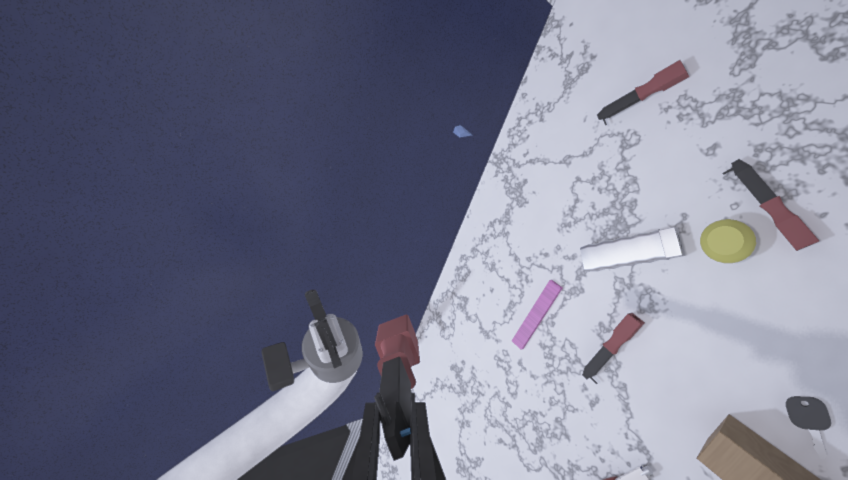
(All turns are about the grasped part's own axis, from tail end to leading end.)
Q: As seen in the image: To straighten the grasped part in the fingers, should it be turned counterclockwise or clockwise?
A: clockwise

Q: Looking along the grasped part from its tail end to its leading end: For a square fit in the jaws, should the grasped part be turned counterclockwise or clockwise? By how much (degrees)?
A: 22.1° clockwise

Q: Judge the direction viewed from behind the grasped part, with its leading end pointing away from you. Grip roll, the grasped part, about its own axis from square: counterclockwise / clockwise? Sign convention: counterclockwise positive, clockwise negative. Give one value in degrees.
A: +22.1

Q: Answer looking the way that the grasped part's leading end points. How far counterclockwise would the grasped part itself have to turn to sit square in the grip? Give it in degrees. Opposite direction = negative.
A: -22.1
